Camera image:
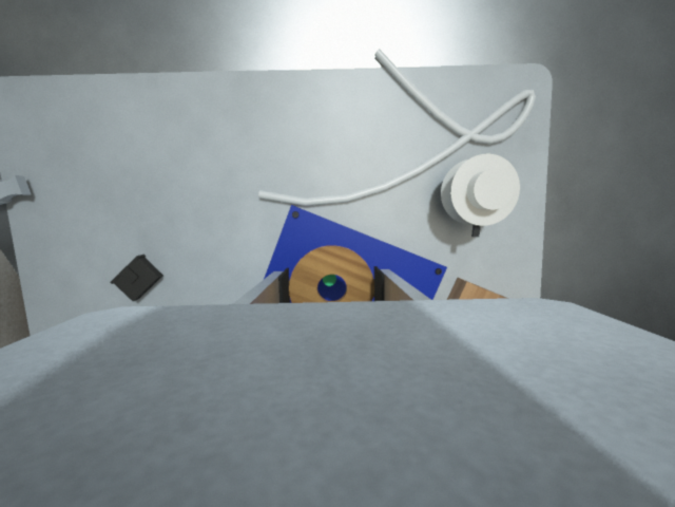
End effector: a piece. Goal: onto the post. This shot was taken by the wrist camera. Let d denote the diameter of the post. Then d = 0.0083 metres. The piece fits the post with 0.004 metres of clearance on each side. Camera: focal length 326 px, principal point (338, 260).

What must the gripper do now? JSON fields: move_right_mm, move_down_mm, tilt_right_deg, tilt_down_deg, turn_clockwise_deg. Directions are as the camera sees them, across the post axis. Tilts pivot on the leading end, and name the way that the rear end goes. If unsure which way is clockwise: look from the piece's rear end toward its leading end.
{"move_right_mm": -1.3, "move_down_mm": -1.1, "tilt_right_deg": 0, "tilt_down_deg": 0, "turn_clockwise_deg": 0}
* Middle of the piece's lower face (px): (331, 287)
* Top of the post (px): (329, 279)
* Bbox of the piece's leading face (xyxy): [290, 245, 373, 327]
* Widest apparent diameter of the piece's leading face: 83 px
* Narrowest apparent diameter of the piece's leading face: 81 px
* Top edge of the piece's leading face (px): (331, 245)
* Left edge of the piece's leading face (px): (290, 287)
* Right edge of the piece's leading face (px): (373, 286)
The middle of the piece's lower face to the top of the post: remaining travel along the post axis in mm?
Hard to tell when looking along the axis: probably 6 to 27 mm. A look from the side would settle it.
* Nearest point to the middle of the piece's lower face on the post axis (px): (329, 285)
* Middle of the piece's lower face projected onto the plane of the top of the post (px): (331, 280)
